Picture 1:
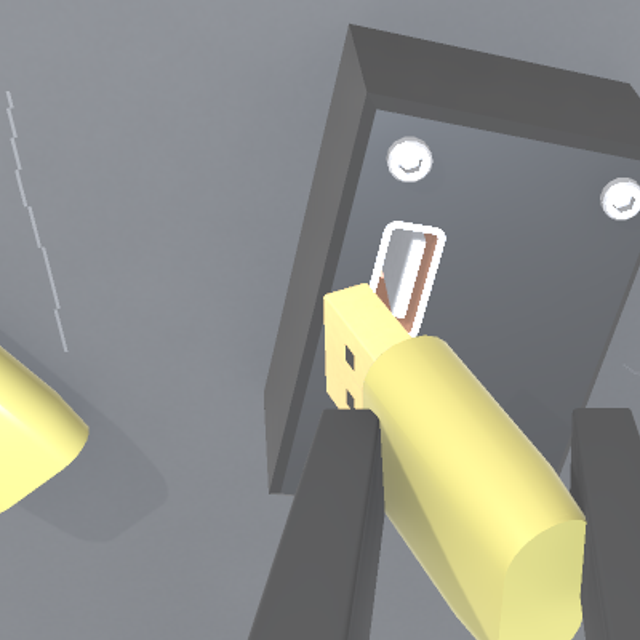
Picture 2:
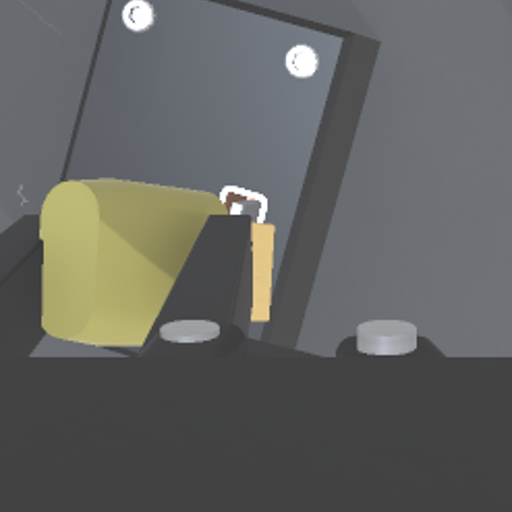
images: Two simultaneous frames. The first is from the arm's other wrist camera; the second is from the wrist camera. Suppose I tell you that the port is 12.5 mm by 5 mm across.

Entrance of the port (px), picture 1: (401, 282)
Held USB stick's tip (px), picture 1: (345, 337)
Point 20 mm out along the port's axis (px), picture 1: (427, 389)
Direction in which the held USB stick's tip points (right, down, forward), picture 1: [-0.51, -0.55, 0.66]
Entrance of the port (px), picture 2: (233, 240)
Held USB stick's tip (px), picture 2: (257, 272)
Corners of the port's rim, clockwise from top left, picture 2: (227, 190), (262, 200), (238, 290), (203, 279)
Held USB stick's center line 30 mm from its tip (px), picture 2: (100, 261)
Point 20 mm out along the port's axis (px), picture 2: (189, 251)
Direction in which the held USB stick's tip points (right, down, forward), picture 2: [0.50, 0.08, 0.86]
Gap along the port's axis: 14 mm
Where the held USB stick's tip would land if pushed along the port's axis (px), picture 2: (284, 262)
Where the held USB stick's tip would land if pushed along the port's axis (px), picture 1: (334, 264)

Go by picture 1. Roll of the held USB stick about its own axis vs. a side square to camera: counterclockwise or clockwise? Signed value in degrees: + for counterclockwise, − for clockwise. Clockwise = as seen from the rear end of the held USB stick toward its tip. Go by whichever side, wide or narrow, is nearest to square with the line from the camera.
-27

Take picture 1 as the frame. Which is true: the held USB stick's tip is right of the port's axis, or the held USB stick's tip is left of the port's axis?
Left

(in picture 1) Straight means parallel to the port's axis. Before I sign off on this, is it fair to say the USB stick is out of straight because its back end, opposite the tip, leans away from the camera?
Yes

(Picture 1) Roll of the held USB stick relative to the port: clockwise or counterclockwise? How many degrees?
Counterclockwise, 15°

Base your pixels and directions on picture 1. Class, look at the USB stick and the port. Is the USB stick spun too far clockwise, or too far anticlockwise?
anticlockwise

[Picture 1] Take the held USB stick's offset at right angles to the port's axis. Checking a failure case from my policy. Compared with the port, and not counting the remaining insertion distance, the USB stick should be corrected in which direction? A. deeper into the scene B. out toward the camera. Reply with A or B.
A

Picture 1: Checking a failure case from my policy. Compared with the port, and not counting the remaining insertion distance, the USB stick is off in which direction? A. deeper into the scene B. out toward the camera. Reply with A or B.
B

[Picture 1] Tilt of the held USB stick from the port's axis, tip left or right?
Left

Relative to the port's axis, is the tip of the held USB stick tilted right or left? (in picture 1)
Left

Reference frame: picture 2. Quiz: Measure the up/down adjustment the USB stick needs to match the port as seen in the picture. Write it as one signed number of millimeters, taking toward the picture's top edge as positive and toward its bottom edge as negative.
+3 mm

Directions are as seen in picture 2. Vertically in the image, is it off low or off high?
Low

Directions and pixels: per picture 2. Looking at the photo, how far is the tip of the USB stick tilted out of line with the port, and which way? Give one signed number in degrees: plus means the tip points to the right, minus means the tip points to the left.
20°

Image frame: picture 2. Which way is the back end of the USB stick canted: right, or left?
It's canted left.
